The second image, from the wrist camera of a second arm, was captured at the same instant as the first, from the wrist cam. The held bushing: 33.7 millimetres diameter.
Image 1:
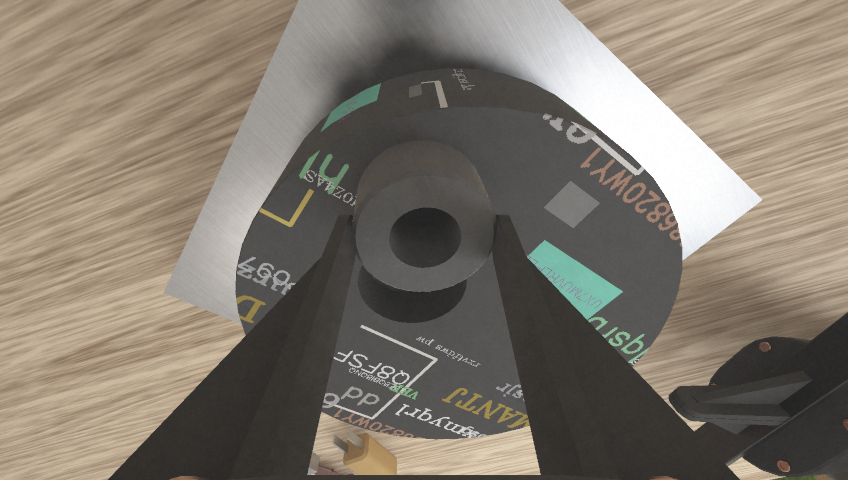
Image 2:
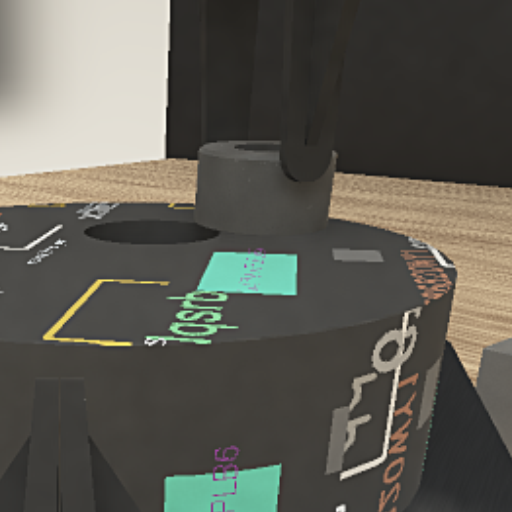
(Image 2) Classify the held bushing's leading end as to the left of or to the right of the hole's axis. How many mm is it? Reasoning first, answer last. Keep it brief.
Leading end at (259, 221), hole at (151, 231)
Gap along the axis ≈ 0.7 mm
Pushed straight in, it lands at (259, 224)
Its miss has a component of 107.2 px to the right
Scale that way ≈ 3.97 px/mm
Offset = 107.2 / 3.97 = 27.0 mm
=> 27.0 mm right
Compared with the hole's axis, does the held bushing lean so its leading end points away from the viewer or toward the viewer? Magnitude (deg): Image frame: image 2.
2 degrees away
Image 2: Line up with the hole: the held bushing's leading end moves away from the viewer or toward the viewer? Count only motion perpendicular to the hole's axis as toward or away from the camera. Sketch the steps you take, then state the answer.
Image 2: leading end at (259, 221), hole at (151, 231)
Image 1: leading end at (420, 201), hole at (412, 284)
Let g be the gap along the axis, d the offset away from image 2's camera, and s the offset to the right in image 2
s ≈ 27.0 mm
In image 2 it looks 2.7 mm out along the axis: 0.98 g + 0.17 d - 0.01 s = 2.7
In image 1 it looks 2.5 mm across the axis (right is positive): -0.87 d + 0.5 s = 2.5
Solving: g = 0.8 mm, d = 12.6 mm
=> toward
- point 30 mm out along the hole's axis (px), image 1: (413, 363)
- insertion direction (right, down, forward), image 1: [-0.03, -0.56, 0.83]
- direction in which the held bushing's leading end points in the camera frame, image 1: [-0.07, -0.56, 0.83]
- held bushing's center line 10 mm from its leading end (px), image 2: (263, 181)
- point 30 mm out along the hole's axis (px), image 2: (155, 103)
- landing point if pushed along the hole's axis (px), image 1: (420, 199)
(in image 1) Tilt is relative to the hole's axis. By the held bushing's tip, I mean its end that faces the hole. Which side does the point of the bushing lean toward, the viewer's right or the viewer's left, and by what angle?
The viewer's left, 2°
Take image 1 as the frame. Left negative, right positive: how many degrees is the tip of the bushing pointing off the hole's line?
-2°
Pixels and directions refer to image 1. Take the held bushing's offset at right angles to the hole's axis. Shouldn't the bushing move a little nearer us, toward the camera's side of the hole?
No
